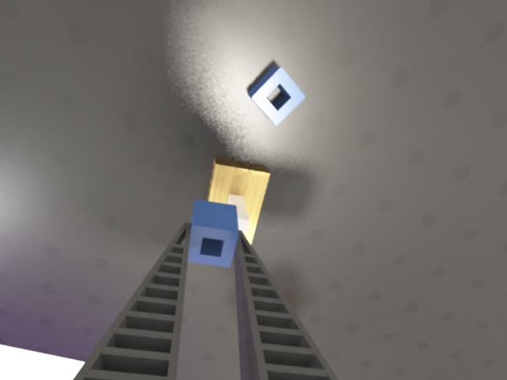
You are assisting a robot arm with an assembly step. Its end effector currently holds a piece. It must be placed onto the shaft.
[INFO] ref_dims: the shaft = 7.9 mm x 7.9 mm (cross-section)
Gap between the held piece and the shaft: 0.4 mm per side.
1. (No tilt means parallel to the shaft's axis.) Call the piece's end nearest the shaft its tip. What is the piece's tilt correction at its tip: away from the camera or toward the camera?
The tip needs 8° away from the camera.
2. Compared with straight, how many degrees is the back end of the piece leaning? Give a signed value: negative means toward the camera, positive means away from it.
+8°
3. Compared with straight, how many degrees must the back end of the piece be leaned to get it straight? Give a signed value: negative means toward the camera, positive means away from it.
-8°
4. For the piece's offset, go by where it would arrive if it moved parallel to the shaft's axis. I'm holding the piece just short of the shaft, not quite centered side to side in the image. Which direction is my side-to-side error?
Leftward.
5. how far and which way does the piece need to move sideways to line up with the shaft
12 mm right
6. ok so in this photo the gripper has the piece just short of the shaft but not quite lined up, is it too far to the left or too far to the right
too far to the left
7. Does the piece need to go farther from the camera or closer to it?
Farther from the camera, by 11 mm.
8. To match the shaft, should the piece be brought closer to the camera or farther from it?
Farther
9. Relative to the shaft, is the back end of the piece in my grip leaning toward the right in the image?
No
